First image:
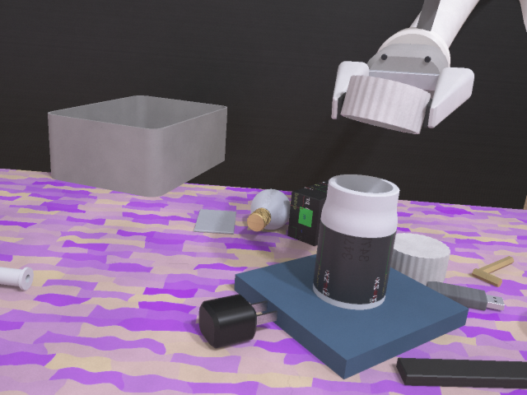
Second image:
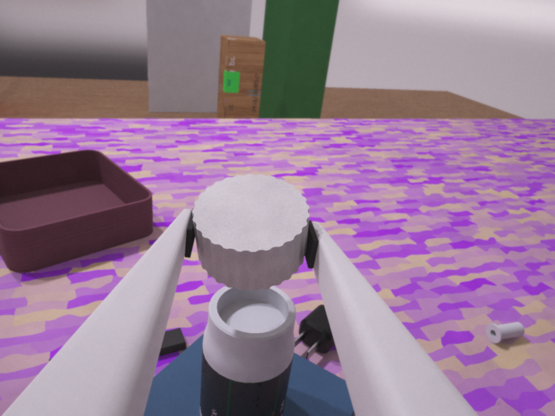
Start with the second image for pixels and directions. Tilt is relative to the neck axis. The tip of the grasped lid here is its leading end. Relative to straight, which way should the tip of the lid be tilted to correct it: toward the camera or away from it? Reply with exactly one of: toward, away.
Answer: toward
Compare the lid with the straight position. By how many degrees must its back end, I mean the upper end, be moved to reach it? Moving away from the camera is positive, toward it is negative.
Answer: +14°
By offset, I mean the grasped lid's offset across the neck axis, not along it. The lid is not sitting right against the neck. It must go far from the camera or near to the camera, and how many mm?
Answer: Far from the camera, by 4 mm.
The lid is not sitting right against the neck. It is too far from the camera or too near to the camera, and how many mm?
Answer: Too near to the camera, by 4 mm.
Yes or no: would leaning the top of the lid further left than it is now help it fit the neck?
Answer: no
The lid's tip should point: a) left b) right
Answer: a
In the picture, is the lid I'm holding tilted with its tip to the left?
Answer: No
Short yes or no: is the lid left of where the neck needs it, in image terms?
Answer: Yes
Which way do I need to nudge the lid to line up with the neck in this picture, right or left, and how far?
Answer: Right, 3 mm
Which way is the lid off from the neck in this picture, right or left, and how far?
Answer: Left, 3 mm
